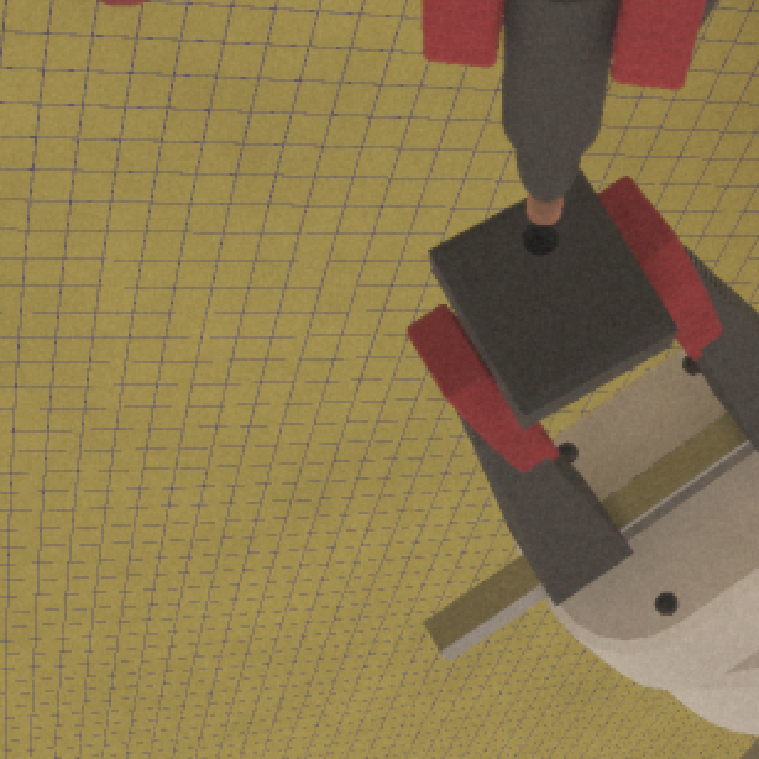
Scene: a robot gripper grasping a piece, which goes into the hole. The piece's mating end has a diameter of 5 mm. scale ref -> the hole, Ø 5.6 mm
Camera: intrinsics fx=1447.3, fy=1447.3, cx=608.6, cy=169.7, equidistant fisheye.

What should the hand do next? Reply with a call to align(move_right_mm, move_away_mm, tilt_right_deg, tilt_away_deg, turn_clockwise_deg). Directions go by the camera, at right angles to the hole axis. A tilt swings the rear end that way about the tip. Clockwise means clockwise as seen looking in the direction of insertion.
align(-0.2, 0.0, 0, -7, 0)
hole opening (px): [540, 238]
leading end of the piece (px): [544, 210]
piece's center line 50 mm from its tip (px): [558, 34]
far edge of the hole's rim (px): [541, 221]
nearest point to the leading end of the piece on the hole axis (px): [542, 209]
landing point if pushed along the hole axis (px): [541, 238]
